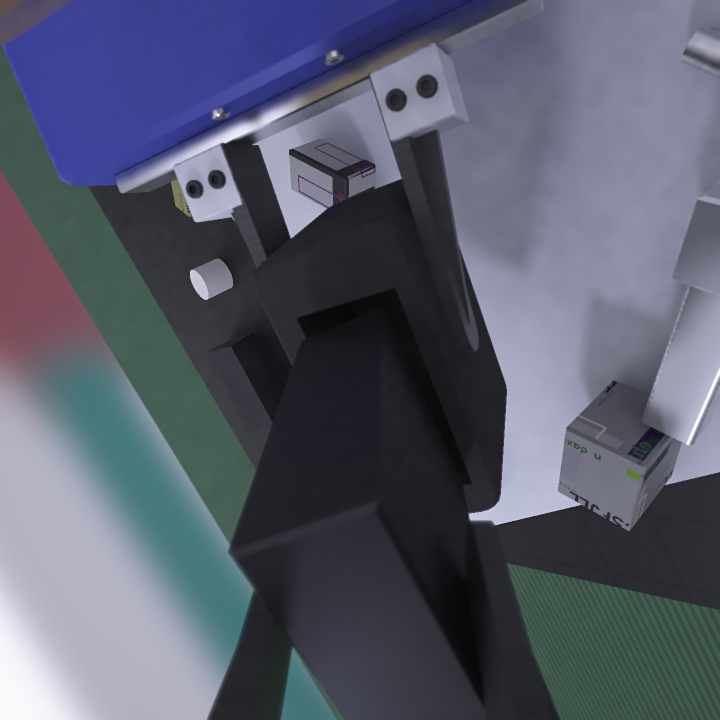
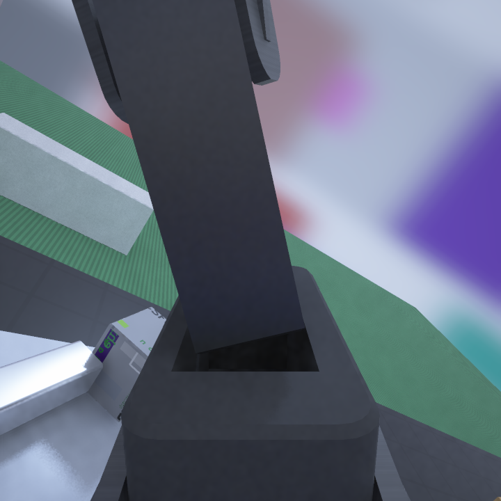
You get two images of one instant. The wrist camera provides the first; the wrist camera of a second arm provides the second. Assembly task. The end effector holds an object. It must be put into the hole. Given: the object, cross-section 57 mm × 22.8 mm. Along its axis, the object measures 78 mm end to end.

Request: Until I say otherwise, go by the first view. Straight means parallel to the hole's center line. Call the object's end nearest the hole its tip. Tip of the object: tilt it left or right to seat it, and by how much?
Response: Right by 10°
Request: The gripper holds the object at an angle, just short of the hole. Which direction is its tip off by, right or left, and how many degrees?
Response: Left, 10 degrees
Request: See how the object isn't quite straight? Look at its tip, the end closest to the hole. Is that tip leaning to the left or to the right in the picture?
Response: Left
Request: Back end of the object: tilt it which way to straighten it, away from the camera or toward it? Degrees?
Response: Away from the camera, 8°
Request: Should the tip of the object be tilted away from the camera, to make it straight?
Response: No
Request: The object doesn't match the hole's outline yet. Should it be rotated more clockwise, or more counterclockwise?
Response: It should be rotated more clockwise.
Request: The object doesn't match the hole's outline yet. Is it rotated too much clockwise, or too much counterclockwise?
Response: It's rotated too much counterclockwise.
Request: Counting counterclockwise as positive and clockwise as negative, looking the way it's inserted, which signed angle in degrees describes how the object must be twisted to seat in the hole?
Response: -3°
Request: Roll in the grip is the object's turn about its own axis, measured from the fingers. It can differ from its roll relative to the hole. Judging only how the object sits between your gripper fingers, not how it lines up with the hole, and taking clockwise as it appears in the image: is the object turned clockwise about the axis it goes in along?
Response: No
